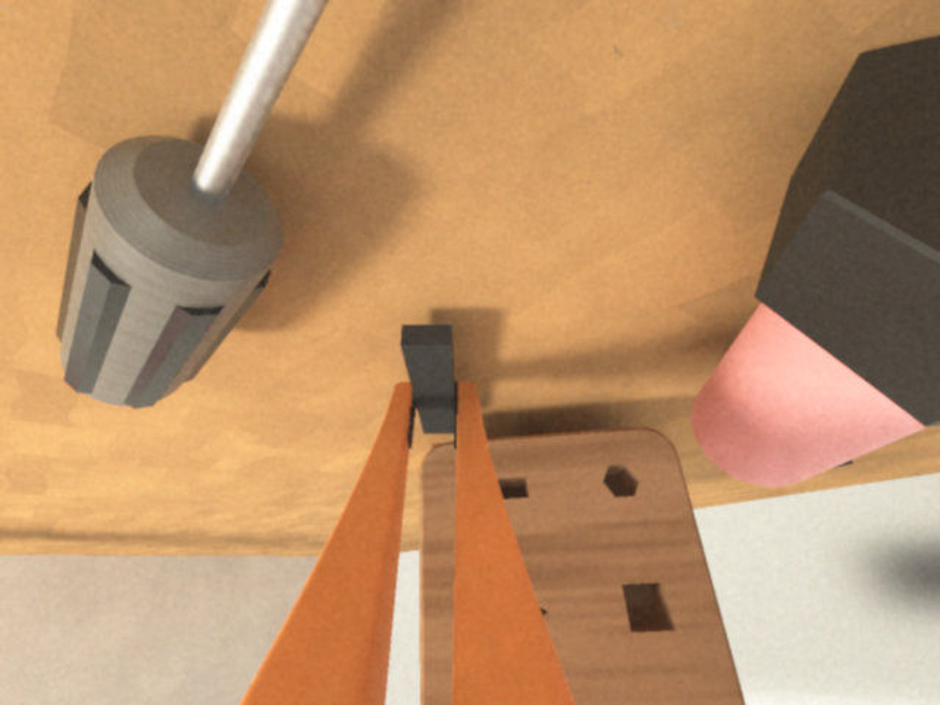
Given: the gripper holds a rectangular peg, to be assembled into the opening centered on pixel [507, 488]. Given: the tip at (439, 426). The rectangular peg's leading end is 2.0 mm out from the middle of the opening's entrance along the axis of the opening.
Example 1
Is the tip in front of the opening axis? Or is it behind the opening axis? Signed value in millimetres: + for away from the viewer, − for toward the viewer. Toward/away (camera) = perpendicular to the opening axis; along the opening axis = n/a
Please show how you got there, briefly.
Tip at (439, 426), opening at (507, 488)
Gap along the axis ≈ 2.0 mm
Pushed straight in, it lands at (440, 428)
Its miss has a component of 78.7 px away from the viewer
Scale that way ≈ 3.15 px/mm
Offset = 78.7 / 3.15 = 25.0 mm
Answer: 25.0
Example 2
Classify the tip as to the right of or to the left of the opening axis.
left
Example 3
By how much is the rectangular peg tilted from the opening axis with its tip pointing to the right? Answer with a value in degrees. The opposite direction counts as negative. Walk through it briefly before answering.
Tip at (439, 426)
50 mm back along its center line: (429, 354)
If it were straight, that would be at (405, 355)
The difference has a component of 22.9 px to the right
At about 4.53 px/mm, that's 22.9 / 4.53 = 5.1 mm
Its back end leans asin(5.1 / 50) = 6° that way, so its tip points to the left
Answer: -6
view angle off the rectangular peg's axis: 19°
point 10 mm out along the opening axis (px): (507, 481)
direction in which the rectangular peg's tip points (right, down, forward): [0.00, 0.45, 0.89]
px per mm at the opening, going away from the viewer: 3.4
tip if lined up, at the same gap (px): (507, 487)
